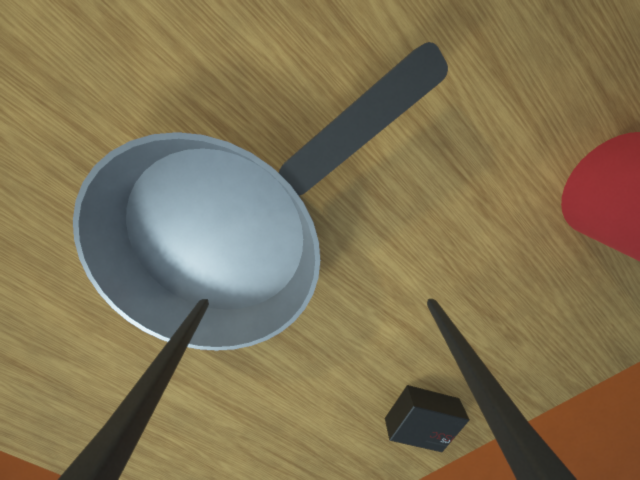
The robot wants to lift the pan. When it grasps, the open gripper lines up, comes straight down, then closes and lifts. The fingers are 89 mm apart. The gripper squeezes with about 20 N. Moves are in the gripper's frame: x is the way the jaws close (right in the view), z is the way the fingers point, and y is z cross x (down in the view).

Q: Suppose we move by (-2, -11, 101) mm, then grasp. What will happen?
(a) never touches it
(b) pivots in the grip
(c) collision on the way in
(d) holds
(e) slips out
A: b

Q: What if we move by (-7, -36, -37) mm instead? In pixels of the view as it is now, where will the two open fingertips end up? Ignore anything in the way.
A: (103, 274) and (471, 274)

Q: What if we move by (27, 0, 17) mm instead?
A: (280, 279) and (474, 280)
